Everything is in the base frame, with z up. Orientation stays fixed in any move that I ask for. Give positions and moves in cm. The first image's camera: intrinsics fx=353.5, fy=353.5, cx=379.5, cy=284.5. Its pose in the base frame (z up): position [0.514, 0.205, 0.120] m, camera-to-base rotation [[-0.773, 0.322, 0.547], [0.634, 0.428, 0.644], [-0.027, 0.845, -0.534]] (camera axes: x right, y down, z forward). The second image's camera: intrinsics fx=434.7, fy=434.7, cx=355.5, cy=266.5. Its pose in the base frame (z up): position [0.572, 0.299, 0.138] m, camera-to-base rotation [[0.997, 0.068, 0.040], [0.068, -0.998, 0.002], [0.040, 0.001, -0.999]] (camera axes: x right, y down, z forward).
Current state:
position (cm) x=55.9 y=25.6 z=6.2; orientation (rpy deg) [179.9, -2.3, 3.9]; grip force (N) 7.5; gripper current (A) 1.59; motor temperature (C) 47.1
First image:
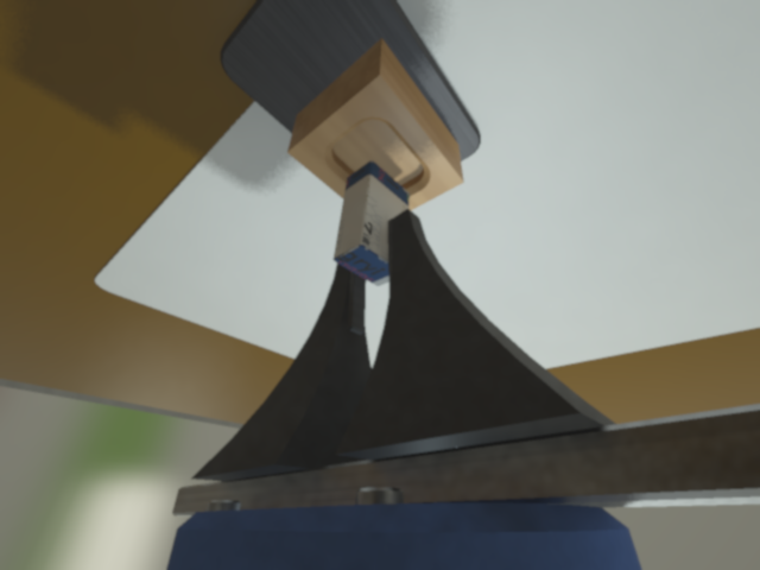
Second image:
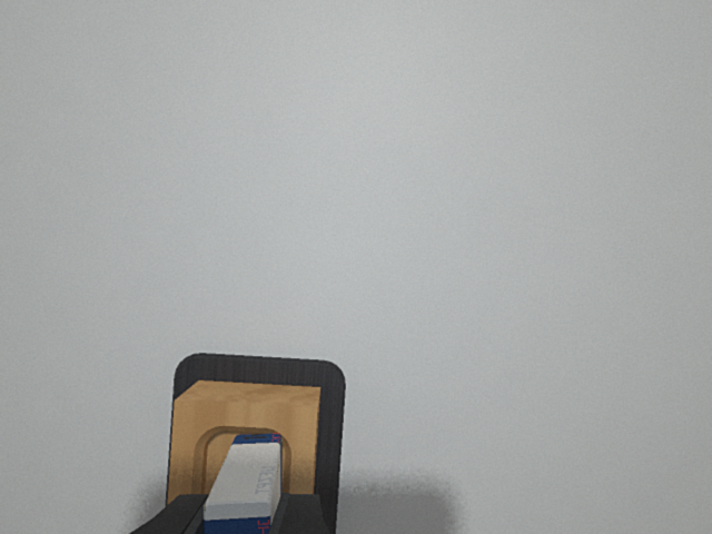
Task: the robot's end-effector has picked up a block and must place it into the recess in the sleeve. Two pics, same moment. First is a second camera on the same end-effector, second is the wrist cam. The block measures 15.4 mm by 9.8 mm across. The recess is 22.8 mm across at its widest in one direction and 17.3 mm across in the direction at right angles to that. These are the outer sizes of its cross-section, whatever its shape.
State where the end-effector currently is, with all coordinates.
x=55.9 y=25.6 z=6.2
